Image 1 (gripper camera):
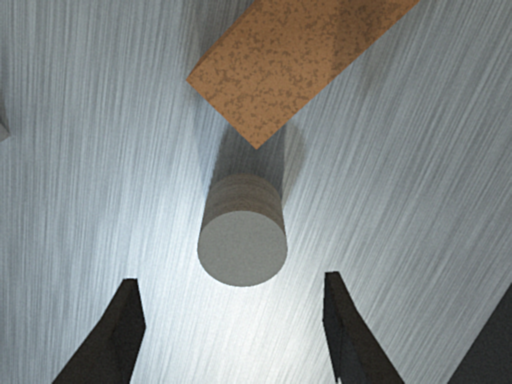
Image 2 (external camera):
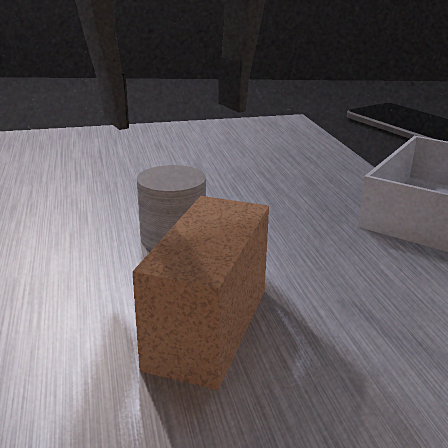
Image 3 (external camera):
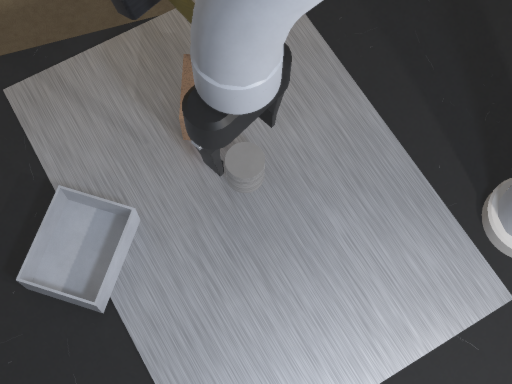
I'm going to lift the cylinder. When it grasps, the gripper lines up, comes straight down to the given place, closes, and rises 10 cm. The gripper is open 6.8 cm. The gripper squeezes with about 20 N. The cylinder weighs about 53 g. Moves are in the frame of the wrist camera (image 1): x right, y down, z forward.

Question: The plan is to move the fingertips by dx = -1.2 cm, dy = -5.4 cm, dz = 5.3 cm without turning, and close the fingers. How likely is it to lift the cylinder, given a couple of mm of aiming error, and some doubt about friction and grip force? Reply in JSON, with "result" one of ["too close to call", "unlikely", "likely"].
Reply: {"result": "unlikely"}

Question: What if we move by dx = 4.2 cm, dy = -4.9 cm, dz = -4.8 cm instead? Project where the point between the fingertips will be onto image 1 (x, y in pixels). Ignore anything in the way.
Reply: (381, 160)

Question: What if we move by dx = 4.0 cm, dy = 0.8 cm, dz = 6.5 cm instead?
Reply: (314, 283)

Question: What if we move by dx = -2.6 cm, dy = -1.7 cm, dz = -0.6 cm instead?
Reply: (159, 256)

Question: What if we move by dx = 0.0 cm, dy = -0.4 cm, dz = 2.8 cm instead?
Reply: (236, 276)

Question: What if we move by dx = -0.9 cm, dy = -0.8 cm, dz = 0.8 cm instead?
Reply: (212, 273)

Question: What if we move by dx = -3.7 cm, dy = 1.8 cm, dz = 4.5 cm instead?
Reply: (160, 314)

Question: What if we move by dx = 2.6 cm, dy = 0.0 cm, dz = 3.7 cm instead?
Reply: (293, 279)
